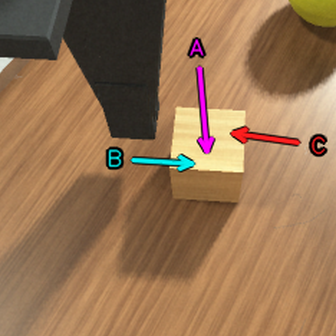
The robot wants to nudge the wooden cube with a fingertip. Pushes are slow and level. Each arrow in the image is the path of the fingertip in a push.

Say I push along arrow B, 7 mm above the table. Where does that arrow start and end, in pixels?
From [133, 160] to [191, 163]

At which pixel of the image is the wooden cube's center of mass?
[208, 155]

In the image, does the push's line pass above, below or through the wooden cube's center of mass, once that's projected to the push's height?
Through it

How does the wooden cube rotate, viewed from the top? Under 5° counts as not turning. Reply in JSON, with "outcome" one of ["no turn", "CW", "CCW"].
{"outcome": "no turn"}
